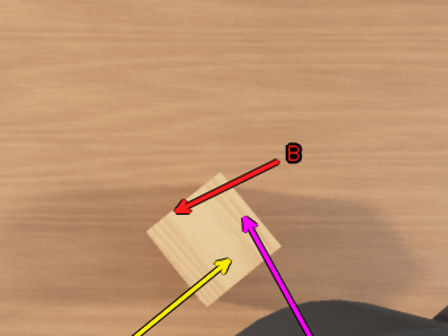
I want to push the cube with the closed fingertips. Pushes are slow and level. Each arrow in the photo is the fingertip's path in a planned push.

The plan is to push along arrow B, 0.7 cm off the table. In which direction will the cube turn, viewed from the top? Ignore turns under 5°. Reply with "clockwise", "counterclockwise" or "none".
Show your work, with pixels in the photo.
The push goes from [277, 161] to [177, 210].
In the photo, it goes mostly left.
The center of mass is at [208, 239].
The push's line passes above the center of mass.
Pushing left, above the center of mass, turns it counterclockwise.
Answer: counterclockwise
